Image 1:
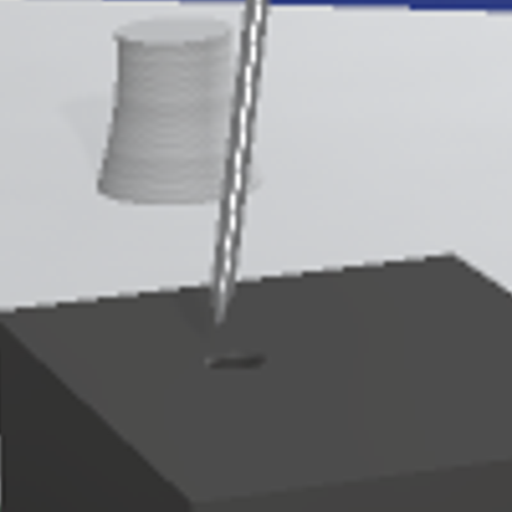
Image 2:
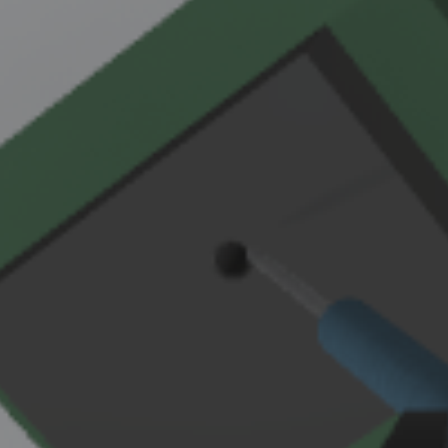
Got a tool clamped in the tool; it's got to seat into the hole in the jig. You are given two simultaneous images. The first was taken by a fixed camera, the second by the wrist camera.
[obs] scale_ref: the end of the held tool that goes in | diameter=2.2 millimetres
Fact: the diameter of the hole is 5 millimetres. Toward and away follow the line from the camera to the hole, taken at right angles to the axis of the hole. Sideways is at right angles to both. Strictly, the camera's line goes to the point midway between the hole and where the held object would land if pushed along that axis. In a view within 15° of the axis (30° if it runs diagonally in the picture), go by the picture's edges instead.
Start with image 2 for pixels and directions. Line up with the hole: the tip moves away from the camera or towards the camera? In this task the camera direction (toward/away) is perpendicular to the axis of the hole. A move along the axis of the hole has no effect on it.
away
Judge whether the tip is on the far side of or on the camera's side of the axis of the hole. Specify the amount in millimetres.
camera's side, 3.5 mm
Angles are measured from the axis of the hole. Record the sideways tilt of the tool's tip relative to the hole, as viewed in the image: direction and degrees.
Left, 24°
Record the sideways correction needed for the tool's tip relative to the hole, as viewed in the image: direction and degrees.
Right, 24°
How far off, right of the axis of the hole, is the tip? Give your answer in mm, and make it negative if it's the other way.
+1.0
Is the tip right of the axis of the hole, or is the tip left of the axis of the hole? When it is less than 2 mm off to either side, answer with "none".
none
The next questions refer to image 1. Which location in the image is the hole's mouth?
(235, 360)
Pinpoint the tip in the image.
(218, 325)
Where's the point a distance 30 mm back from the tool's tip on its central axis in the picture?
(255, 13)
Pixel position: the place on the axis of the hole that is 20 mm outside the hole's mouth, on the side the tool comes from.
(228, 151)
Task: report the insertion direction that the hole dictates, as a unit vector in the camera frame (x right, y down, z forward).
[0.04, 0.90, 0.44]
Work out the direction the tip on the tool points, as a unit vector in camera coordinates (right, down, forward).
[-0.12, 0.99, -0.02]
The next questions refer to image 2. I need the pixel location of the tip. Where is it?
(247, 248)
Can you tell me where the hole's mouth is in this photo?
(231, 260)
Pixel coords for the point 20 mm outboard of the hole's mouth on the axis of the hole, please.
(205, 307)
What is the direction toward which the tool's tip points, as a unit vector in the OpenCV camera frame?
[-0.46, -0.27, 0.84]
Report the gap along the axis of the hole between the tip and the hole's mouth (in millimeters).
2.6 mm
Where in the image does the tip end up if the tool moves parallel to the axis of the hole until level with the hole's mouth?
(250, 243)
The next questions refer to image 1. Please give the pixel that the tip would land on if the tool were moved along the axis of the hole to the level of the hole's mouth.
(219, 351)
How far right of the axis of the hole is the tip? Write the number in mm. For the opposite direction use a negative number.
-1.5
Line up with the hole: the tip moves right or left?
right
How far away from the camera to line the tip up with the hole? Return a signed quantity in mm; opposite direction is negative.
-3.3
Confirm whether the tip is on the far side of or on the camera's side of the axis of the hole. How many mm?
far side, 3.3 mm
